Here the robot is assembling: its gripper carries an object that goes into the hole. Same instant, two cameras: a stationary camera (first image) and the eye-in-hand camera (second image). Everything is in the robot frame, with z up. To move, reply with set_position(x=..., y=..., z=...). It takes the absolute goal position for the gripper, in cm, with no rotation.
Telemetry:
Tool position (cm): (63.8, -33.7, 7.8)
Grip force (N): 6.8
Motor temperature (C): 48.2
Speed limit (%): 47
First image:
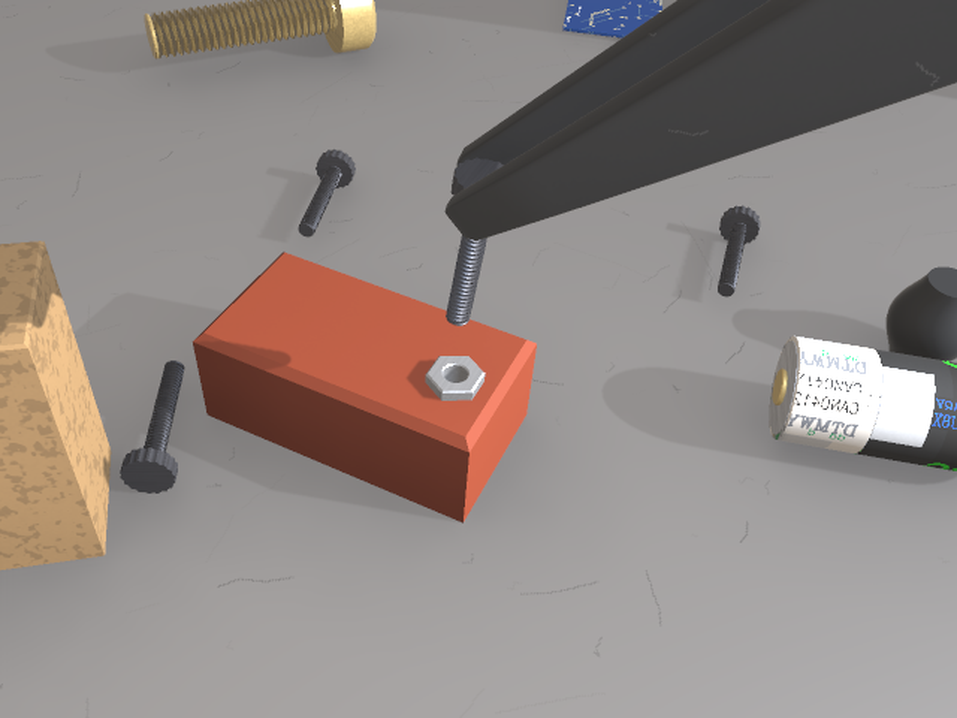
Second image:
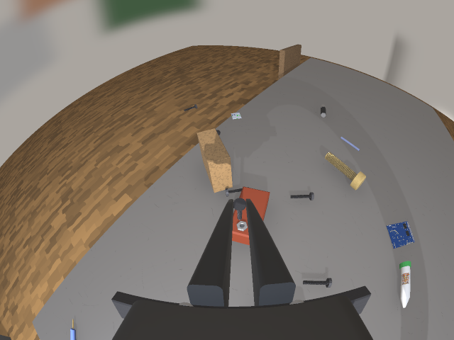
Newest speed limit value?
47%
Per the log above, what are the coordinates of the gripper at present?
(63.8, -33.7, 7.8)
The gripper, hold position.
set_position(x=63.8, y=-33.7, z=7.8)
